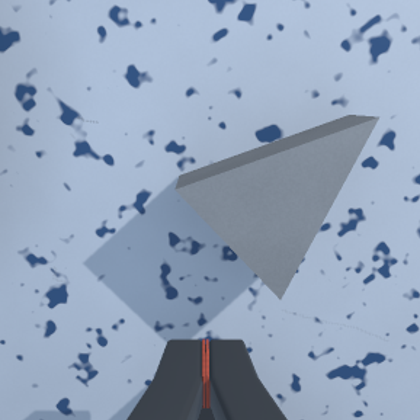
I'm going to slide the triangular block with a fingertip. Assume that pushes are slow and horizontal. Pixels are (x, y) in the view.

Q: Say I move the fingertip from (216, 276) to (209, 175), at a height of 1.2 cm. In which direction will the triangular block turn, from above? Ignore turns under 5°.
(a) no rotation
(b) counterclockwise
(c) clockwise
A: c

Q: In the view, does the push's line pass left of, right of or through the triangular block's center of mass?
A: Left of it

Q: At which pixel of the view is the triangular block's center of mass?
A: (270, 196)

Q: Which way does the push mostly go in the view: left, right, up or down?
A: up
